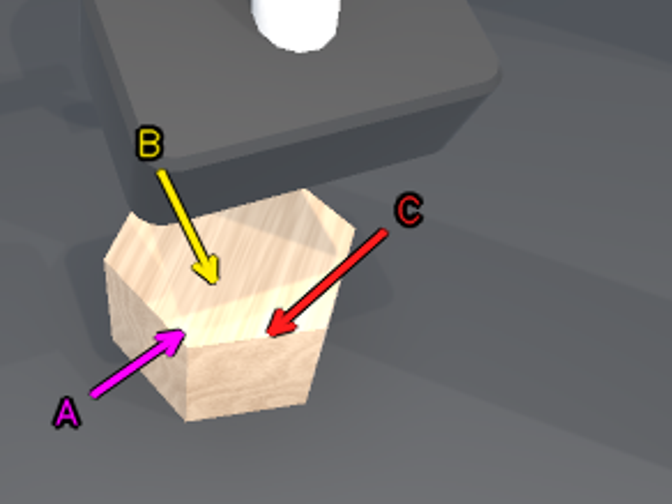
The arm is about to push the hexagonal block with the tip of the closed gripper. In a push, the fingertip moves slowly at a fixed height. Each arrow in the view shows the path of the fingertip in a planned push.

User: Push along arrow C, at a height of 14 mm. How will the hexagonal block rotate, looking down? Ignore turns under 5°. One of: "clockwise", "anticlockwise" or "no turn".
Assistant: clockwise
